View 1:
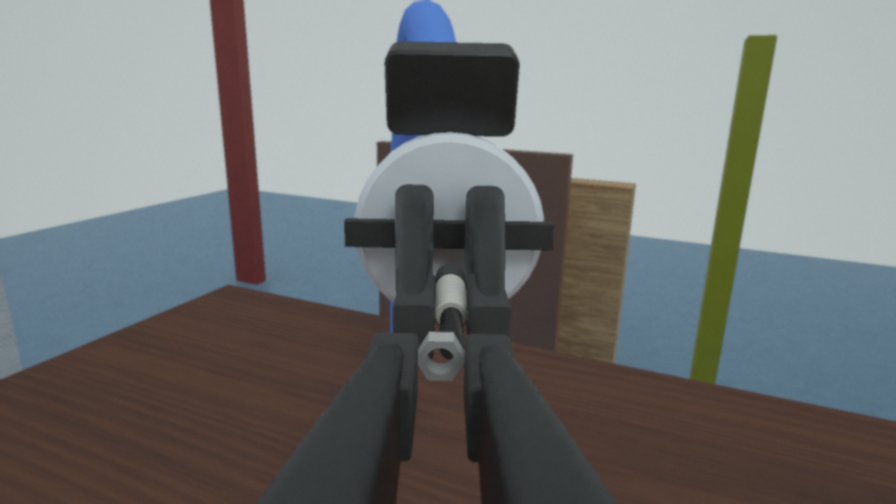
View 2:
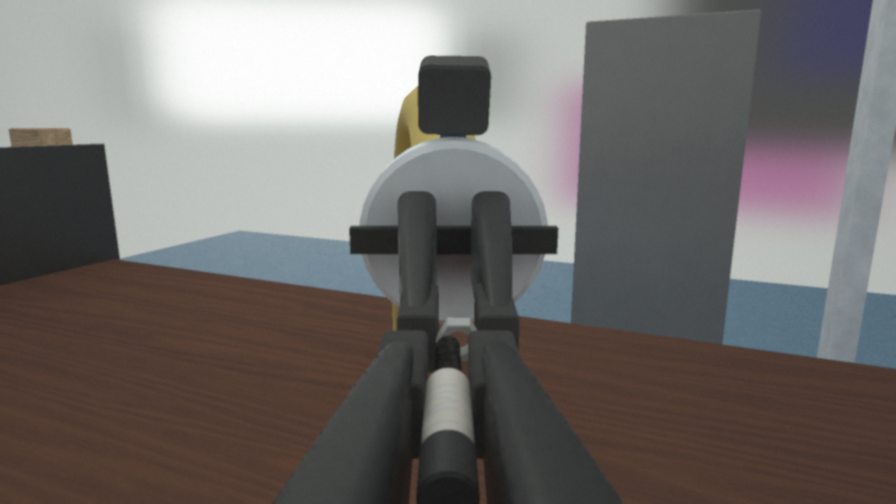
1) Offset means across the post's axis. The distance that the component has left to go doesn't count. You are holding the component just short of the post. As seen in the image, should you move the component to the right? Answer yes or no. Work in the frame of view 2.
No

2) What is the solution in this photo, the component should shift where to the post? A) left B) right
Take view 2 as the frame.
A
